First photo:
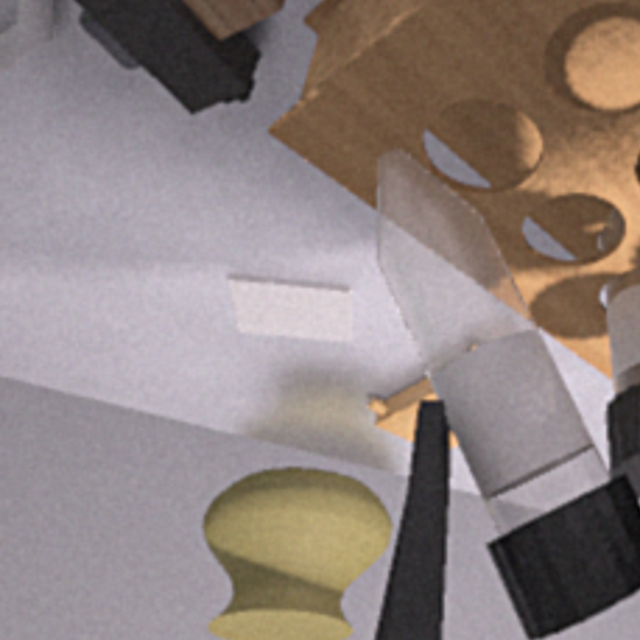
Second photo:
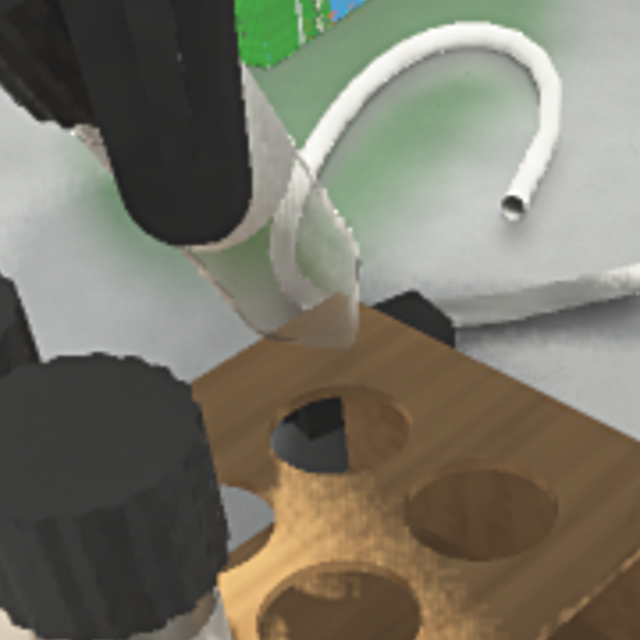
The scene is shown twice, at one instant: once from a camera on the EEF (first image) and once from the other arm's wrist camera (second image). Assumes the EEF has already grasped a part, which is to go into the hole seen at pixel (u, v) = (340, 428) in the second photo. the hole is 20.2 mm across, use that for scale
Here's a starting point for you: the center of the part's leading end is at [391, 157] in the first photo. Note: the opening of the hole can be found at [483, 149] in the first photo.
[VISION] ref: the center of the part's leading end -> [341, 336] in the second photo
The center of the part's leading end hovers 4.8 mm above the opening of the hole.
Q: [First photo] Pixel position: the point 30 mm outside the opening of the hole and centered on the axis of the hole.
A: [478, 283]

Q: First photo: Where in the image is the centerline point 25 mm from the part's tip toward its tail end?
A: [453, 289]

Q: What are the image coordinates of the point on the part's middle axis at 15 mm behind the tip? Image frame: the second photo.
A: [299, 281]

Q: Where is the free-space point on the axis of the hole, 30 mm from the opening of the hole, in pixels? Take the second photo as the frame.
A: [314, 218]

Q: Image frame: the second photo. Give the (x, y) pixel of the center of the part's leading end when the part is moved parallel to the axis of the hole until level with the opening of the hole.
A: [345, 365]

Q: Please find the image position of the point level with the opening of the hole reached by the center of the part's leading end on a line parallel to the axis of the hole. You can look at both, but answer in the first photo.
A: [394, 139]

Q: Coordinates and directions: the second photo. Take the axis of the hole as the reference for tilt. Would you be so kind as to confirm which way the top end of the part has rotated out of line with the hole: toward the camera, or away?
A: Toward

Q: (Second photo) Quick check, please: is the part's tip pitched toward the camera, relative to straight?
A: No

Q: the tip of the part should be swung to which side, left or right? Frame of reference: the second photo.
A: left

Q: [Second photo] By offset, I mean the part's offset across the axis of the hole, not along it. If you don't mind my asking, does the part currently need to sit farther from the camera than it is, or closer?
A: closer

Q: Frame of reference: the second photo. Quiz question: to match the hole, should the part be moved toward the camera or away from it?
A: Toward it

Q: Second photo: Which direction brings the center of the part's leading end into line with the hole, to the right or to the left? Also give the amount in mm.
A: 1.7 mm left

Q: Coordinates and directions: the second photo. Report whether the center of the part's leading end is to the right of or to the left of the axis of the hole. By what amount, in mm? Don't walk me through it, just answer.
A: 1.7 mm right
